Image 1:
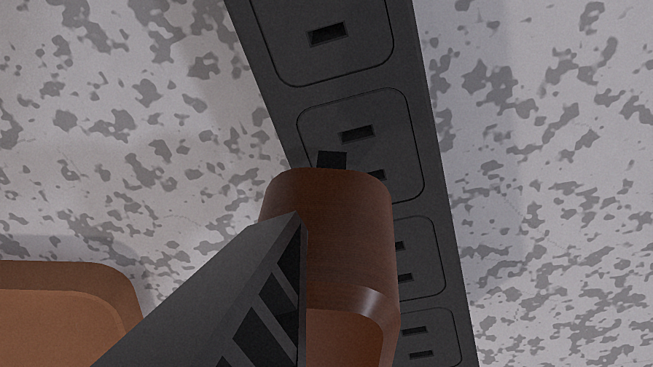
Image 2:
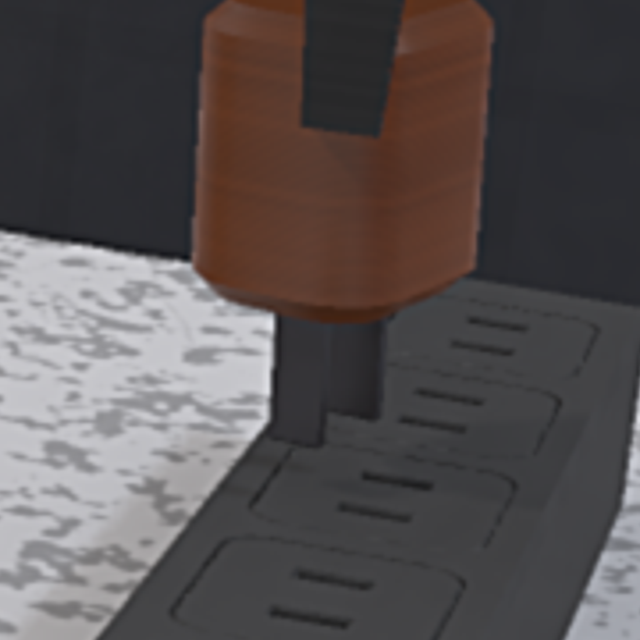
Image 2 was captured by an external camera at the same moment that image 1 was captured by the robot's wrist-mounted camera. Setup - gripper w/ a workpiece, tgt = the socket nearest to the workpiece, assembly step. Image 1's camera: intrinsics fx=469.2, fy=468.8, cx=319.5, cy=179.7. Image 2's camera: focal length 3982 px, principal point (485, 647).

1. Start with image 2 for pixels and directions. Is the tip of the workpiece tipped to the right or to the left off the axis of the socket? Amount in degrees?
Right, 3 degrees
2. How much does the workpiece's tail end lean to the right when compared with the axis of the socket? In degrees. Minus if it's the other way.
-3
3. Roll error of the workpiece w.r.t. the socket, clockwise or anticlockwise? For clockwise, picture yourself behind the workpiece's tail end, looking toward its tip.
Clockwise
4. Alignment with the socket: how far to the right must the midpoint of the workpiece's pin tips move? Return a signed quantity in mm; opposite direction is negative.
+7.5
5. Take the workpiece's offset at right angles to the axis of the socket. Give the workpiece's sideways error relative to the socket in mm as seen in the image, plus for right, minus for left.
-7.5 mm
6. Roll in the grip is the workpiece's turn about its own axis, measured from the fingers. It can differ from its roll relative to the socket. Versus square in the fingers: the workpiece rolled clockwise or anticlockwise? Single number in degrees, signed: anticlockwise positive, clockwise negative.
-25
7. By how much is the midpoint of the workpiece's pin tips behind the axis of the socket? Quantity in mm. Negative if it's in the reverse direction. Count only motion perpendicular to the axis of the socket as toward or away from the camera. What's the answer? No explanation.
+1.8
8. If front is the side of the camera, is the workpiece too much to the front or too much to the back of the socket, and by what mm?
Too much to the back, 1.8 mm.
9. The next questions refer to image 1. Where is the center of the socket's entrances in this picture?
(362, 156)
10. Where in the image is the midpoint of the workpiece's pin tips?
(331, 175)
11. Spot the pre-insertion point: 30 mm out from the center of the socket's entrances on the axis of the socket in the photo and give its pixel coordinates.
(370, 241)
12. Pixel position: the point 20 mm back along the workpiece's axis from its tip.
(326, 235)
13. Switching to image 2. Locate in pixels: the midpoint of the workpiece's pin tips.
(325, 429)
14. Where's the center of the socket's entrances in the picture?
(385, 496)
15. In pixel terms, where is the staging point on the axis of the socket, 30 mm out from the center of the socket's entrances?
(421, 228)
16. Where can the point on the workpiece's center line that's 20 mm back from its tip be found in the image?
(336, 251)
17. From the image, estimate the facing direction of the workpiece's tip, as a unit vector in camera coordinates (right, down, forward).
[-0.07, 0.93, 0.35]
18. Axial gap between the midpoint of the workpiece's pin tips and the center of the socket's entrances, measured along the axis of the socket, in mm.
6.0 mm
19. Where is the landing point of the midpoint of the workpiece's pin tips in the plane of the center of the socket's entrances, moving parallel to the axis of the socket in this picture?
(318, 482)
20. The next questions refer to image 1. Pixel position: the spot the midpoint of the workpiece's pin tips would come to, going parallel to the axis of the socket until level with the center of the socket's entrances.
(331, 161)
